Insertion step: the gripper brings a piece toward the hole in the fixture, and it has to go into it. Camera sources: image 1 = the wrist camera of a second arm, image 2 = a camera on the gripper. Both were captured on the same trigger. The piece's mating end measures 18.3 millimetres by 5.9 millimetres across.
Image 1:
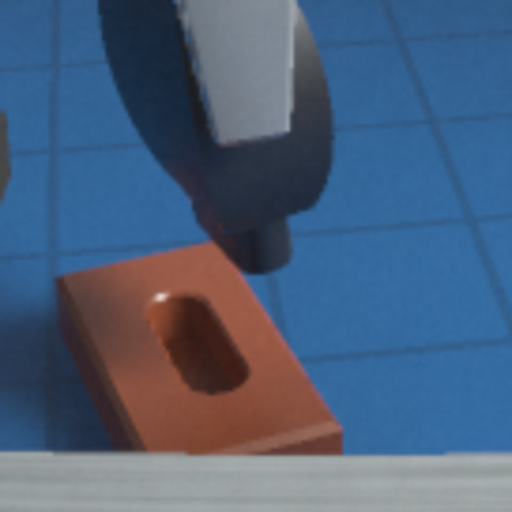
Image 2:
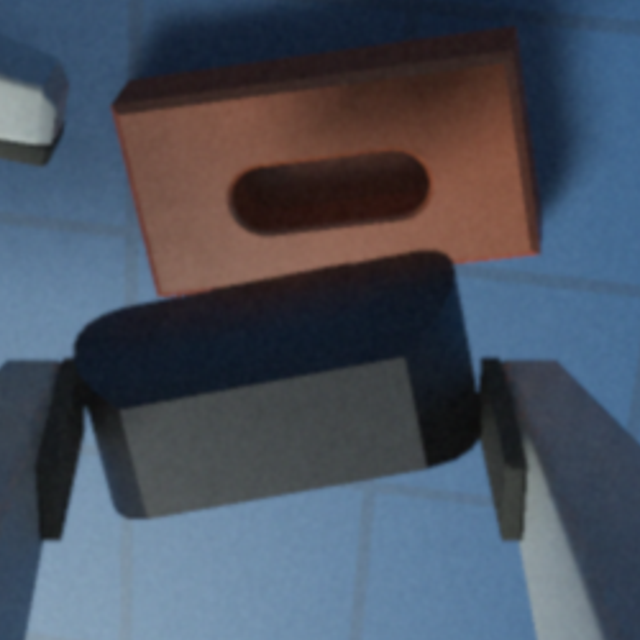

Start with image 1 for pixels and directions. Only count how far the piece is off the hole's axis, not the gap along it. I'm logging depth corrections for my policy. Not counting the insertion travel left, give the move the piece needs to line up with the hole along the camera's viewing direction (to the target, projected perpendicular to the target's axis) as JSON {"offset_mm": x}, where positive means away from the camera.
{"offset_mm": 1}
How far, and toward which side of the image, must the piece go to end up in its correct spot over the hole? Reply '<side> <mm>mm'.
left 6mm
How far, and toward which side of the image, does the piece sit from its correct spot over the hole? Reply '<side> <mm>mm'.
right 6mm
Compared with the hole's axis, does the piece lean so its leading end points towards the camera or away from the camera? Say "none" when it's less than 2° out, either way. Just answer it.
Towards
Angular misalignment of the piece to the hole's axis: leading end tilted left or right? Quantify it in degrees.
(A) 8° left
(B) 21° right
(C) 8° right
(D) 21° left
C
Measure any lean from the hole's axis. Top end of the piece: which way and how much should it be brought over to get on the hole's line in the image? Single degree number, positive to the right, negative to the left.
8°
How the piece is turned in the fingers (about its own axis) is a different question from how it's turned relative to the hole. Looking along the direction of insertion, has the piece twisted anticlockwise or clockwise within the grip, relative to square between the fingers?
anticlockwise
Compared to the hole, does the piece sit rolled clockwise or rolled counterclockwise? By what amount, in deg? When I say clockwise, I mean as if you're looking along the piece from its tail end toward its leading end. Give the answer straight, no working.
Counterclockwise, 2°
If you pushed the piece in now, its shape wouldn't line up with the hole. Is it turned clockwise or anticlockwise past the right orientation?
It's turned anticlockwise past it.
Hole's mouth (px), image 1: (195, 340)
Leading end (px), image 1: (243, 238)
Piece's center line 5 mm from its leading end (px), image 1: (234, 194)
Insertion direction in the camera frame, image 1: [0.02, 0.87, 0.48]
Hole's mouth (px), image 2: (329, 192)
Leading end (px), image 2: (287, 304)
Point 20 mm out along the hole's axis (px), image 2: (298, 282)
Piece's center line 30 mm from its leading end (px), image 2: (274, 434)
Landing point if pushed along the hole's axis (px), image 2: (308, 244)
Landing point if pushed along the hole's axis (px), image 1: (248, 344)
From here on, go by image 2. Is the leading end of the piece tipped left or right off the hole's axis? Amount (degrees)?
Left, 4°
